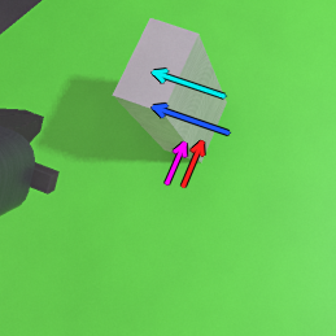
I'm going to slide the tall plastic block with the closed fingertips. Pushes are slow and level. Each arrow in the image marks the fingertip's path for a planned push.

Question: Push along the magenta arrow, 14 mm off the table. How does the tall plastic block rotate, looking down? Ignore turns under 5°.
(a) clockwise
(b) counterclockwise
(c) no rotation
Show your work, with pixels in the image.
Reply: The push goes from [167, 183] to [184, 144].
In the image, it goes mostly up.
The center of mass is at [179, 99]. Projected to the push's height, it's at [192, 120].
The push's line passes through the center of mass.
Pushing up, through the center of mass, slides it with almost no turn.
Answer: c
